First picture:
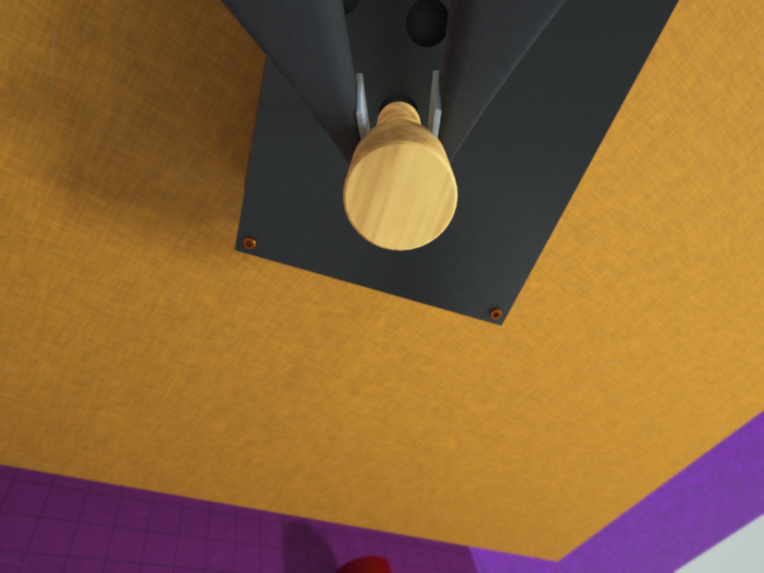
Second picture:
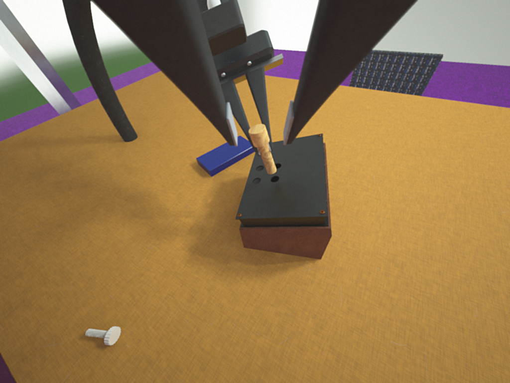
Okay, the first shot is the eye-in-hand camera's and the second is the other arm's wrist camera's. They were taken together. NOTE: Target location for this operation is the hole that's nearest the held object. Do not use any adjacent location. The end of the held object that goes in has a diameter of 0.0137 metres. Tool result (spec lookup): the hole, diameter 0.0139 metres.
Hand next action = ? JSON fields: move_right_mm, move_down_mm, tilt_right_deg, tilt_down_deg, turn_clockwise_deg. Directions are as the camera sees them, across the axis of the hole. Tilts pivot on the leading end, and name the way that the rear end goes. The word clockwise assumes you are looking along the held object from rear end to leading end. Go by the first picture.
{"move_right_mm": 0.0, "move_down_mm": 0.0, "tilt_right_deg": 0, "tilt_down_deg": 0, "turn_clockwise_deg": 0}
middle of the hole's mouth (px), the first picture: (398, 115)
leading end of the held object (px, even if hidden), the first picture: (398, 123)
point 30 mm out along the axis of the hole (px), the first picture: (398, 133)
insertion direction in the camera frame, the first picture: [0.02, -0.50, 0.87]
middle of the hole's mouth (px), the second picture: (274, 179)
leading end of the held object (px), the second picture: (272, 171)
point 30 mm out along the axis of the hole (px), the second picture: (269, 164)
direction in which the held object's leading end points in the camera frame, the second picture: [0.32, 0.66, 0.68]
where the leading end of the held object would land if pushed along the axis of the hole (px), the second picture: (274, 179)
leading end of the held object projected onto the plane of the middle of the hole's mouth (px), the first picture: (398, 115)
